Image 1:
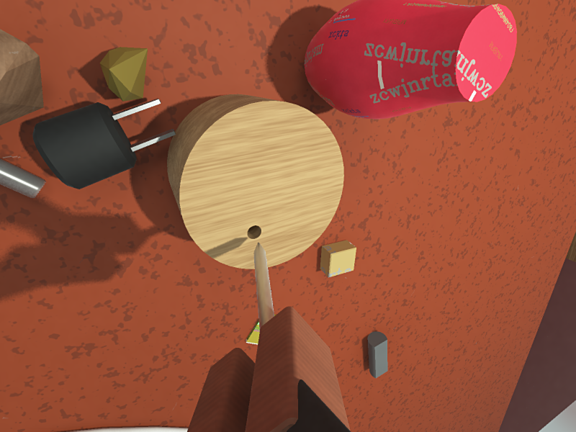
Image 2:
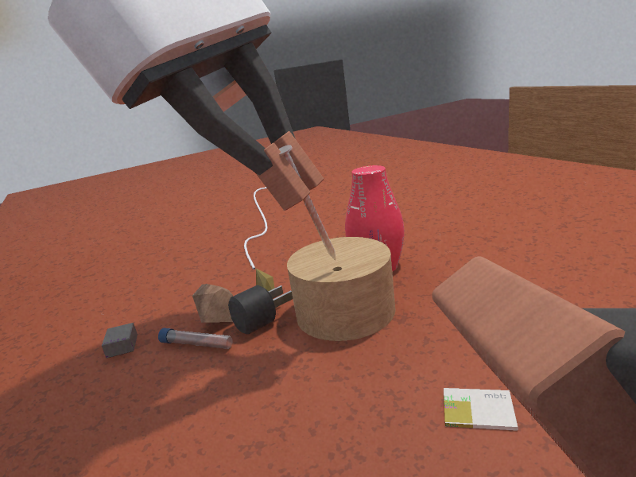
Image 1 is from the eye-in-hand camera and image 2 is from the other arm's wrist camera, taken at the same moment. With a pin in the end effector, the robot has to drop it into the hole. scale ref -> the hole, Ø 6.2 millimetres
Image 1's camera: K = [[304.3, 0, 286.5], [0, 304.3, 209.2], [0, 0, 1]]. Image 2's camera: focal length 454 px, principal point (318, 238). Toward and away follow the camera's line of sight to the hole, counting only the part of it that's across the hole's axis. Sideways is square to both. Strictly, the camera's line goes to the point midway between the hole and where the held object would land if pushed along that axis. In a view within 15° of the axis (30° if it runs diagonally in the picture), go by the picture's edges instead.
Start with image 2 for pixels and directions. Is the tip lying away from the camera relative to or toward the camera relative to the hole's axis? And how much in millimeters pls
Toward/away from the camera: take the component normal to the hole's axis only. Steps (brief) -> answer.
Image 2: tip at (335, 260), hole at (337, 269)
Image 1: tip at (258, 243), hole at (254, 232)
Let g be the gap along the axis, d the offset away from image 2's camera, and s the offset to the right in image 2
s ≈ -0.4 mm
In image 2 it looks 5.7 mm out along the axis: 0.9 g + 0.44 d = 5.7
In image 1 it looks 4.3 mm out along the axis: 0.55 g - 0.52 d + 0.65 s = 4.3
Solving: g = 7.0 mm, d = -1.4 mm
Answer: toward, 1.4 mm
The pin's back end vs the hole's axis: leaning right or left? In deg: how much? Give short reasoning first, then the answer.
Tip at (335, 260)
50 mm back along its center line: (304, 194)
If it were straight, that would be at (325, 183)
The difference has a component of 21.6 px left
At about 1.72 px/mm, that's 21.6 / 1.72 = 12.6 mm
Its back end leans asin(12.6 / 50) = 15° that way, so its tip points right
Answer: left, 15 deg
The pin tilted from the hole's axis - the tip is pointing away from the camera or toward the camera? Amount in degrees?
away, 10 deg
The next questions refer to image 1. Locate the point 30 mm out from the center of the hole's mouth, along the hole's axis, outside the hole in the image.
(285, 271)
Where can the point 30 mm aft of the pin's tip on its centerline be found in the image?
(264, 297)
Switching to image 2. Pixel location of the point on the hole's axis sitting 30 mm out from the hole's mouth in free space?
(331, 225)
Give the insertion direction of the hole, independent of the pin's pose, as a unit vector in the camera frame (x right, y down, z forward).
[0.14, 0.92, 0.37]
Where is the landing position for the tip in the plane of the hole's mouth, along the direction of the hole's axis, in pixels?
(336, 270)
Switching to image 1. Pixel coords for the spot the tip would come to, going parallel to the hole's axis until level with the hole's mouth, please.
(252, 235)
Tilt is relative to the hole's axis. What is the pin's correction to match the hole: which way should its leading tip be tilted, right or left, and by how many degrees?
Left, 17 degrees
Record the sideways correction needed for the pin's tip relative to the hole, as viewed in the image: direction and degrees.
Left, 17°
